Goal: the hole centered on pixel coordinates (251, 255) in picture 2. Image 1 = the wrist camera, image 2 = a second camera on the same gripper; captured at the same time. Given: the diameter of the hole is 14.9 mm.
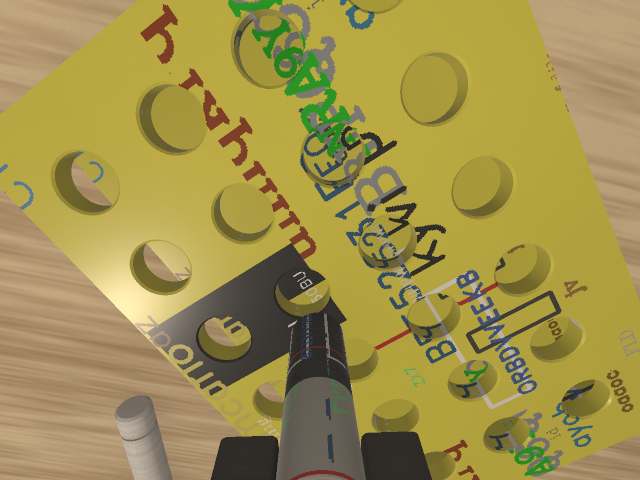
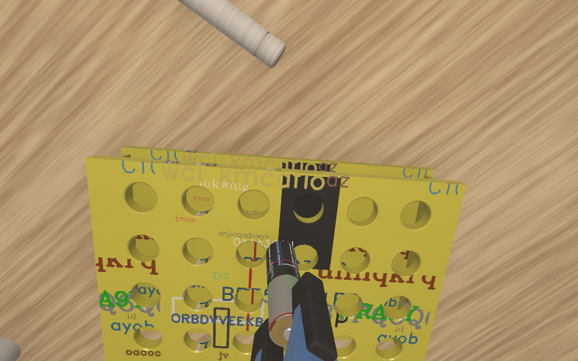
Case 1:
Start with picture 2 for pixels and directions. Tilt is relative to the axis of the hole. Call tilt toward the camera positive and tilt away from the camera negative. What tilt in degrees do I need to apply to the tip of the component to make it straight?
-2°
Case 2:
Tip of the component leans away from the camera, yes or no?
No
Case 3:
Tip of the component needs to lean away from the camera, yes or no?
Yes
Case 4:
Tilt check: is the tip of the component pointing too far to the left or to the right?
left
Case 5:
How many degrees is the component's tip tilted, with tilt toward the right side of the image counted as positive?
-4°
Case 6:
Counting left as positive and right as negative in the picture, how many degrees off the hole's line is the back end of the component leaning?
-4°
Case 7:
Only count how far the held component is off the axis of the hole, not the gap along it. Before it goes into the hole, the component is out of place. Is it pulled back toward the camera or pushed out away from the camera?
Pulled back
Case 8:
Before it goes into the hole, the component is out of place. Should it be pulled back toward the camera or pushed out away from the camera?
Pushed out
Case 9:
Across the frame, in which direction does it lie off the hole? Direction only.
right
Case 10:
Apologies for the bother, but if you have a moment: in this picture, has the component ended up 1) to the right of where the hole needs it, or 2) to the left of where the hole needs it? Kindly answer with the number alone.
1
